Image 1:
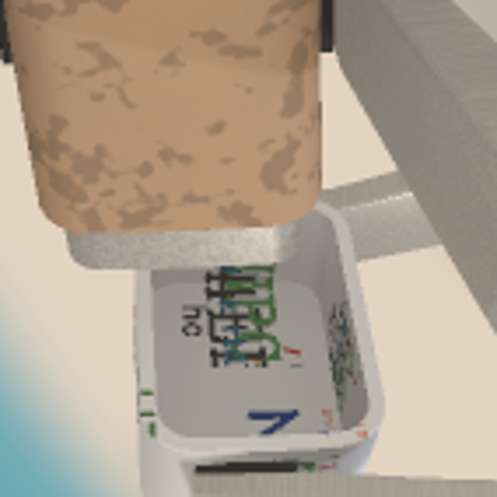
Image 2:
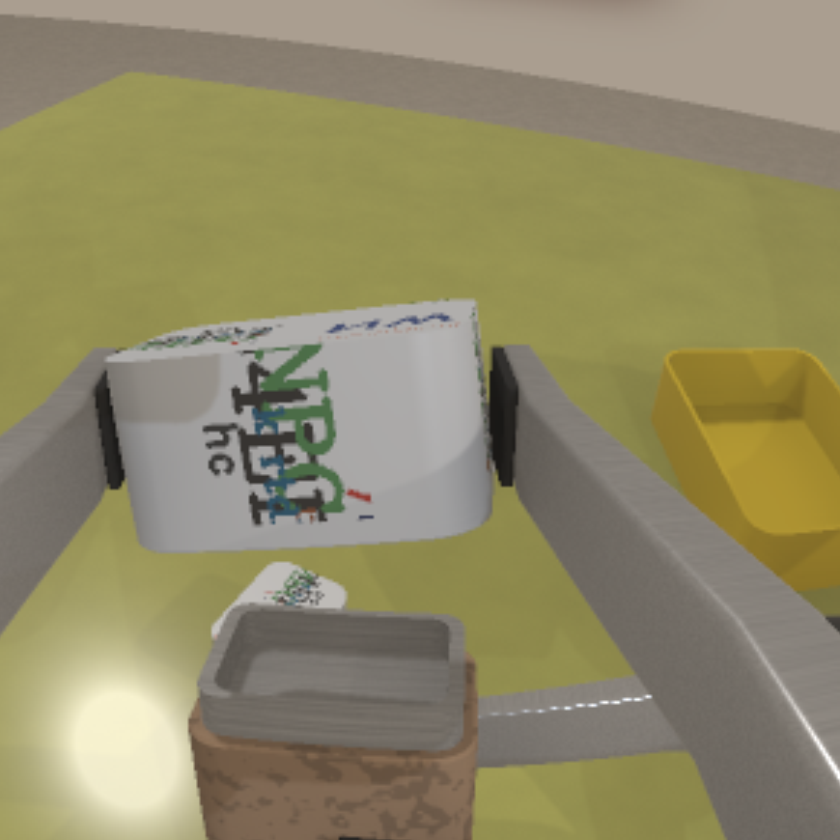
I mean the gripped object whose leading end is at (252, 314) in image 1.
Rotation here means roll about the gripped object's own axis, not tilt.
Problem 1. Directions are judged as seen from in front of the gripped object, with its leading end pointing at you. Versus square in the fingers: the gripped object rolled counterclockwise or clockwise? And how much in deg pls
Counterclockwise, 10 degrees

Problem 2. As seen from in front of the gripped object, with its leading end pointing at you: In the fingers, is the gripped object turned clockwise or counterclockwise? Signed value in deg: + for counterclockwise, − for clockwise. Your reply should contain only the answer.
10

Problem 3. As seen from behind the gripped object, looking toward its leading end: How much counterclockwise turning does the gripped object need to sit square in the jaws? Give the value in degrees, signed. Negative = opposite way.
10

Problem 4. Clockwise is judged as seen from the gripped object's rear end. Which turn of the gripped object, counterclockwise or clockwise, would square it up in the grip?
Counterclockwise

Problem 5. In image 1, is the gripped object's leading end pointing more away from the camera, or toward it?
Toward
